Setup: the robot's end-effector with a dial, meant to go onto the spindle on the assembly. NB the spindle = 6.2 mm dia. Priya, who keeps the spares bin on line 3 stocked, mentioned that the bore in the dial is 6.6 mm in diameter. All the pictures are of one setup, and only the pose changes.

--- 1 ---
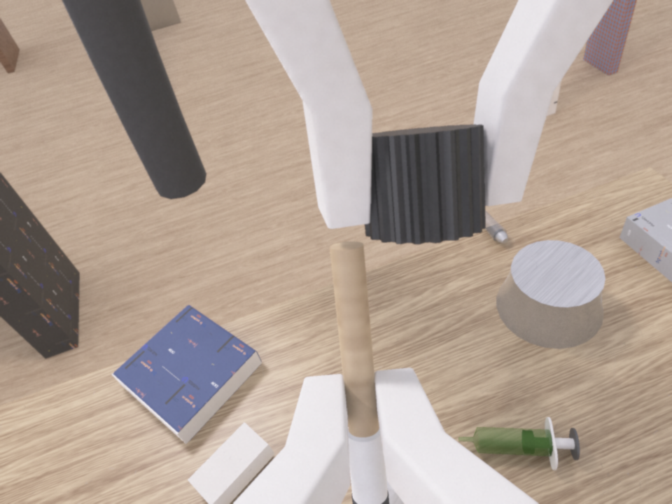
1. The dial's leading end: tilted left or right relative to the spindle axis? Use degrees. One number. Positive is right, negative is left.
0
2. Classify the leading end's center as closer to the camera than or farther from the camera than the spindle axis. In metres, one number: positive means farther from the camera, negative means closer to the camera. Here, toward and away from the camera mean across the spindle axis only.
+0.007
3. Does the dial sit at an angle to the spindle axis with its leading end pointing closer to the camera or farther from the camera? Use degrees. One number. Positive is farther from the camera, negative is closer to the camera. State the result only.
0
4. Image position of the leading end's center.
[424, 229]
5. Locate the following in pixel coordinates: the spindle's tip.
[346, 245]
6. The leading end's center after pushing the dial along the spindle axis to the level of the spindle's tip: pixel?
[424, 231]
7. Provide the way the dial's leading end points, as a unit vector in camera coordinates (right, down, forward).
[0.10, 0.96, 0.26]
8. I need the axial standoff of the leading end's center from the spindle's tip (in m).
0.000 m

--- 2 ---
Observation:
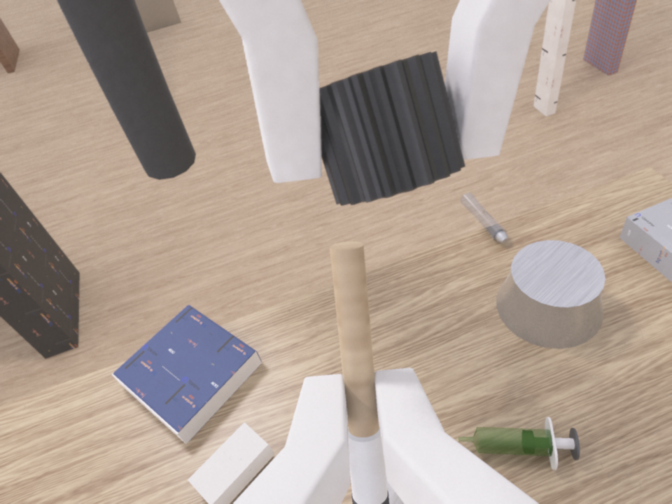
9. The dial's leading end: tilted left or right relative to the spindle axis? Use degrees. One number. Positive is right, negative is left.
+12
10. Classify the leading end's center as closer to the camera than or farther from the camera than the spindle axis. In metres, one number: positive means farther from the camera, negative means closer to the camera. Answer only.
-0.002
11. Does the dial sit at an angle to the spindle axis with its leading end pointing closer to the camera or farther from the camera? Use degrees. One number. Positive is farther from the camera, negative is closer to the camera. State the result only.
-1
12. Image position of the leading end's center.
[399, 183]
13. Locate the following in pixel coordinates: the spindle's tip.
[346, 245]
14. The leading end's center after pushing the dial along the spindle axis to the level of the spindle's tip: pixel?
[403, 243]
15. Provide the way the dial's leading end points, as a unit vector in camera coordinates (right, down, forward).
[0.30, 0.93, 0.23]
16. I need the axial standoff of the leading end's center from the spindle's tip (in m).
0.011 m

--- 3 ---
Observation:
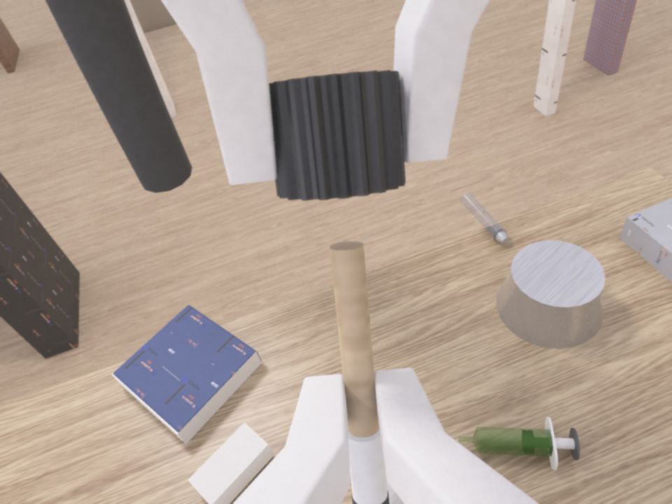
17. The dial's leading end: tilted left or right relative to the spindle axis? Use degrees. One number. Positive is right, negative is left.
0
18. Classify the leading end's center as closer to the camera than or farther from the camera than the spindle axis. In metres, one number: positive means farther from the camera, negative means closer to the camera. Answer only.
0.000
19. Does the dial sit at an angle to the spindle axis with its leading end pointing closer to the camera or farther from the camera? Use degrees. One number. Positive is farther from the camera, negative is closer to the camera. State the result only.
0
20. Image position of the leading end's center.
[341, 188]
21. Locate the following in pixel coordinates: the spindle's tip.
[346, 245]
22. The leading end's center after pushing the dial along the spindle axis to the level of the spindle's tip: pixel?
[346, 245]
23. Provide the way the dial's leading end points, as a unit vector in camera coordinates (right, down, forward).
[0.10, 0.96, 0.26]
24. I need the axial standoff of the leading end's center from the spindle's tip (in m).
0.011 m

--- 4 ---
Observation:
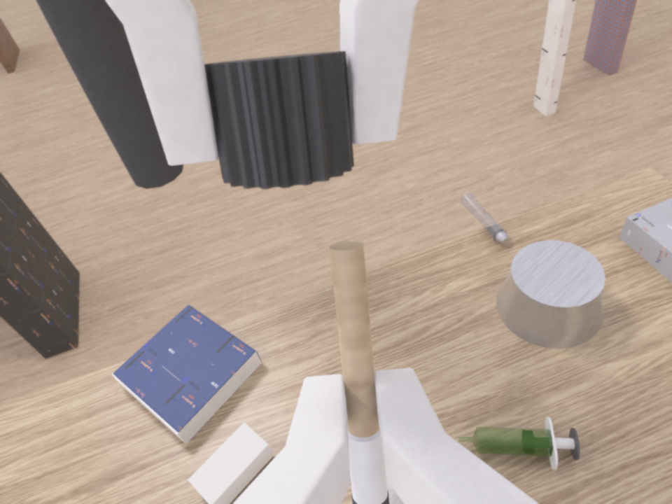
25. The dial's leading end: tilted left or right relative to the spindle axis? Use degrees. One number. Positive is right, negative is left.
0
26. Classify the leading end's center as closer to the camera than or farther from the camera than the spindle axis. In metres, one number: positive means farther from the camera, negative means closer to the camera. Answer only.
-0.001
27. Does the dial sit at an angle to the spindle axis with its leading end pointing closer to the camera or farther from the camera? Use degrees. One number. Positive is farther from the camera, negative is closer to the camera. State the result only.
+7
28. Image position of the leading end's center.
[288, 171]
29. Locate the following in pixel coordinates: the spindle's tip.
[346, 245]
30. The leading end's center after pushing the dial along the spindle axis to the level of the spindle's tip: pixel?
[298, 251]
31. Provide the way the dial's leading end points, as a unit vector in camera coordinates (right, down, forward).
[0.09, 0.92, 0.37]
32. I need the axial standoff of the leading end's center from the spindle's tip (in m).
0.015 m

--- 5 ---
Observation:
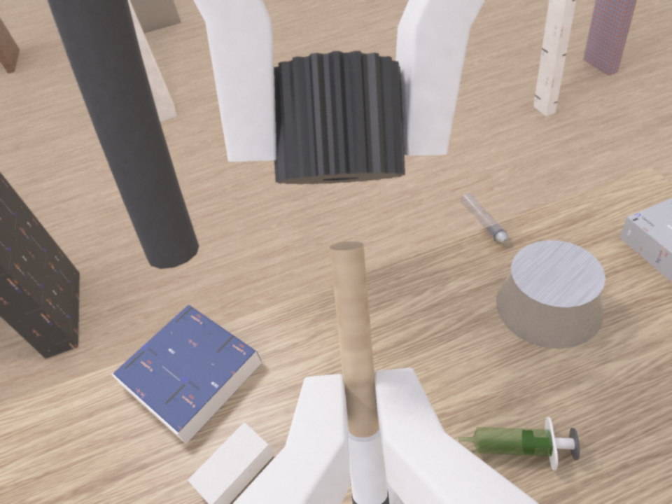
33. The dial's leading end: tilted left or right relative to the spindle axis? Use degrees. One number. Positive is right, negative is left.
-2
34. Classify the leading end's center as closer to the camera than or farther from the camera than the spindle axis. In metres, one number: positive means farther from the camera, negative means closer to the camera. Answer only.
0.000
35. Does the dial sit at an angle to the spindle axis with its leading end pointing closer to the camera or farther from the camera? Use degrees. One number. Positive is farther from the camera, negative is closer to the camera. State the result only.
-11
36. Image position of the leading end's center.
[340, 179]
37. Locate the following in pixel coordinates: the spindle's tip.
[346, 245]
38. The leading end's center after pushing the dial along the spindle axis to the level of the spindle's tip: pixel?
[346, 245]
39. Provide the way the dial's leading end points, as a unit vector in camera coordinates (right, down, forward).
[0.06, 1.00, 0.07]
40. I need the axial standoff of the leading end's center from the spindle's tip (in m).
0.012 m

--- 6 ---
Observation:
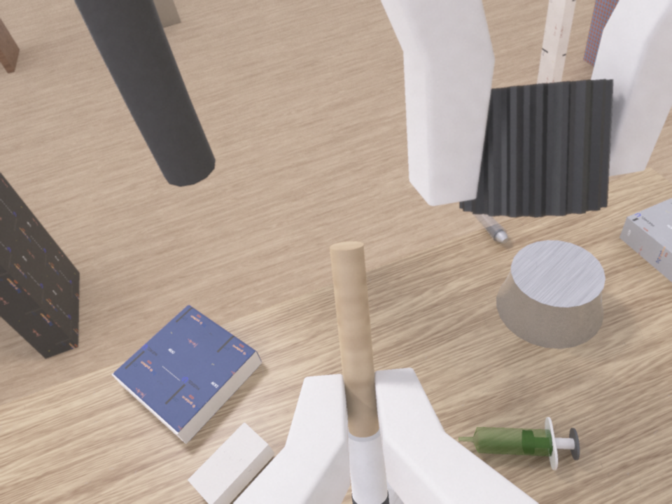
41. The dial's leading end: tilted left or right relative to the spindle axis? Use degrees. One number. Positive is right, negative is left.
-1
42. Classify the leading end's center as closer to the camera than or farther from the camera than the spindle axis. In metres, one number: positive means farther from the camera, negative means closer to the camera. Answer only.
-0.002
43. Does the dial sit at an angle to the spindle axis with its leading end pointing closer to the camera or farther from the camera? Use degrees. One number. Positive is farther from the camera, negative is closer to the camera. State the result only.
-2
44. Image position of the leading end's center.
[530, 205]
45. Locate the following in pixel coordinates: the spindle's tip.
[346, 245]
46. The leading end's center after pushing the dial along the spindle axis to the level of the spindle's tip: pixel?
[530, 238]
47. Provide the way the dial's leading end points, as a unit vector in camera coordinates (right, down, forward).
[0.08, 0.97, 0.23]
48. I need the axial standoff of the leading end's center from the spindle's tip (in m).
0.006 m

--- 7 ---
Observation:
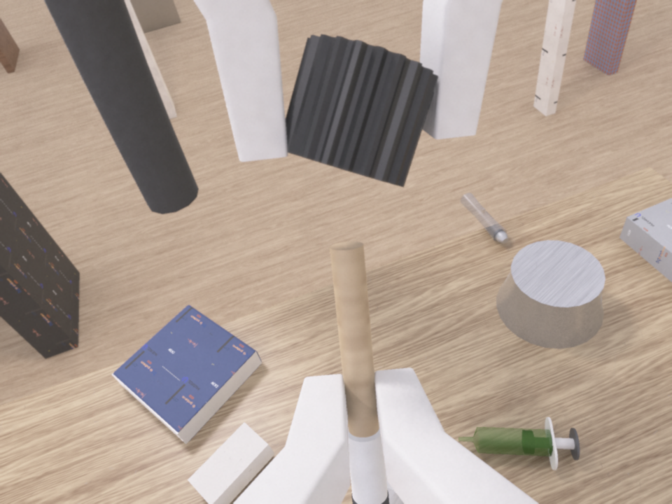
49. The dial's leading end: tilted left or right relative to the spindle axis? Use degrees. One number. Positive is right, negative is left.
-22
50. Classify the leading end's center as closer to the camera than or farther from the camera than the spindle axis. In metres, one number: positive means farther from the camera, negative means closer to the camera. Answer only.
-0.001
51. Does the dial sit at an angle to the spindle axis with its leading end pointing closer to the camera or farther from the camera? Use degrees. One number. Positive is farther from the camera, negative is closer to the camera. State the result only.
-5
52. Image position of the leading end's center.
[340, 168]
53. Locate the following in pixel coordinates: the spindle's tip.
[346, 245]
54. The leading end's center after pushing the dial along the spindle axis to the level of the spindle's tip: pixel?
[348, 247]
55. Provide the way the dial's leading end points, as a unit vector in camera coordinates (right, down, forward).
[-0.29, 0.94, 0.17]
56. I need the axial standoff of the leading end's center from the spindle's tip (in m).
0.014 m

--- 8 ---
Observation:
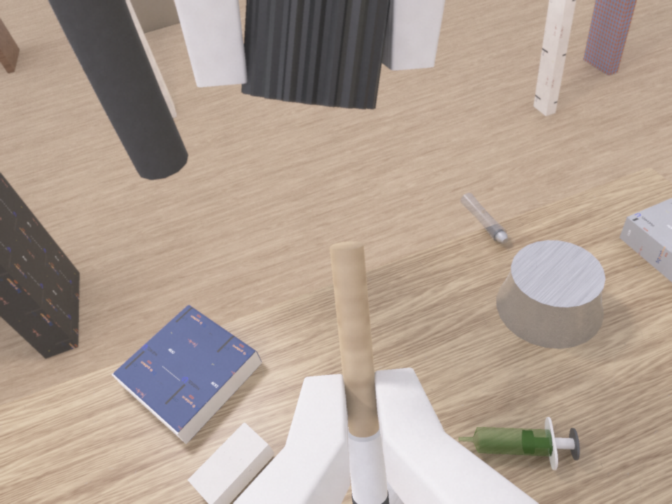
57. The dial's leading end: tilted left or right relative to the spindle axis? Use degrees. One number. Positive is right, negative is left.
-12
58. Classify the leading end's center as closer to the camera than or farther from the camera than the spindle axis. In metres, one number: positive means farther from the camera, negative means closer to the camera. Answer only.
0.000
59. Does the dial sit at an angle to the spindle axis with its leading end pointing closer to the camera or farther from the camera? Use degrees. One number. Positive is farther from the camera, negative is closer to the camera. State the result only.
+5
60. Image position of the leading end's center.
[309, 100]
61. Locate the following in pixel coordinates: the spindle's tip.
[346, 245]
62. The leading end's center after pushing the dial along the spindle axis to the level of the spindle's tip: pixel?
[324, 247]
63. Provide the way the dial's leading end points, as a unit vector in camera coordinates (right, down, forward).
[-0.12, 0.94, 0.33]
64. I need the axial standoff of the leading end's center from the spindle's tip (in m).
0.026 m
